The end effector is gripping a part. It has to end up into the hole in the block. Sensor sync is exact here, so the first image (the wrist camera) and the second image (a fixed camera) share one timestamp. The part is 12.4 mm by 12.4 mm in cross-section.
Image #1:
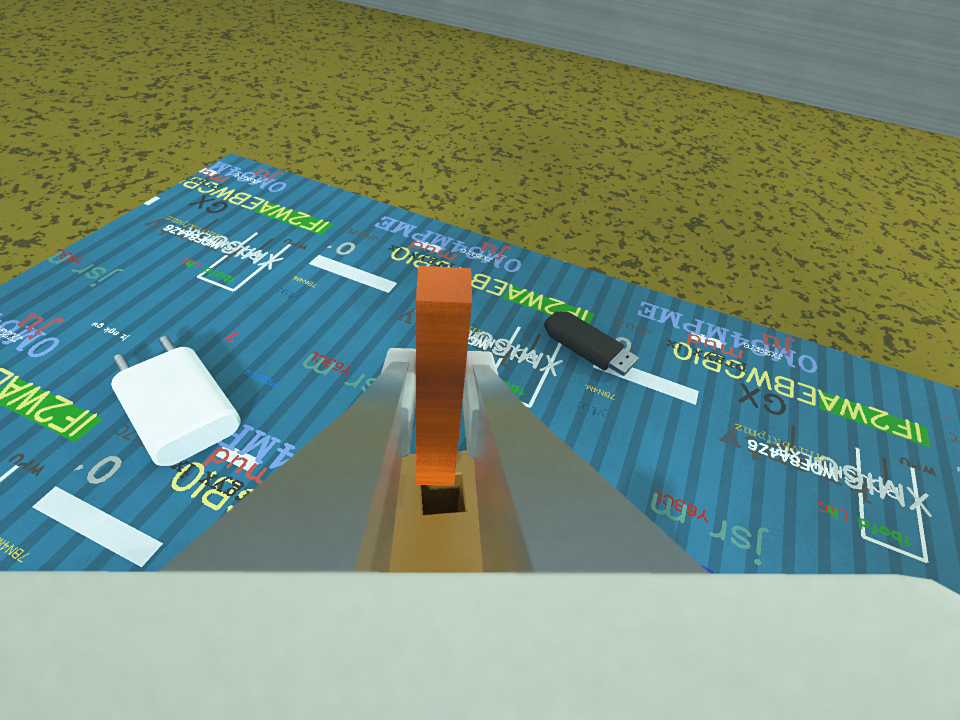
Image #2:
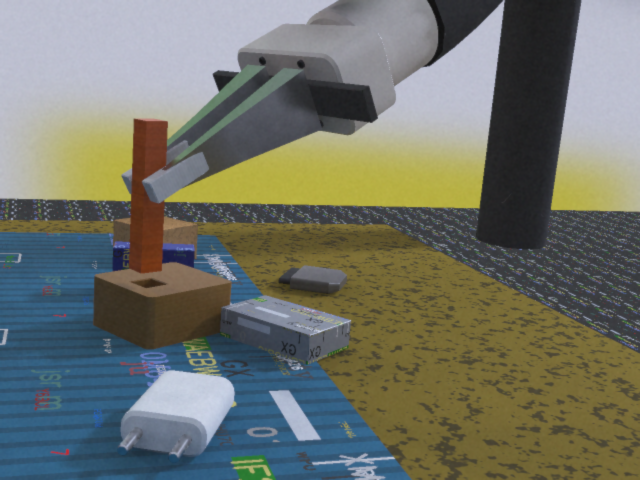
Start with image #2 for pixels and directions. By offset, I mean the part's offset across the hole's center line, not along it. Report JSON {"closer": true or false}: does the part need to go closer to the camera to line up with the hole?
{"closer": false}

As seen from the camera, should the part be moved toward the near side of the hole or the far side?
far

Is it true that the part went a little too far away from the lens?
No

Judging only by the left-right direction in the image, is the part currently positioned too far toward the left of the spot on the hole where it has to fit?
Yes
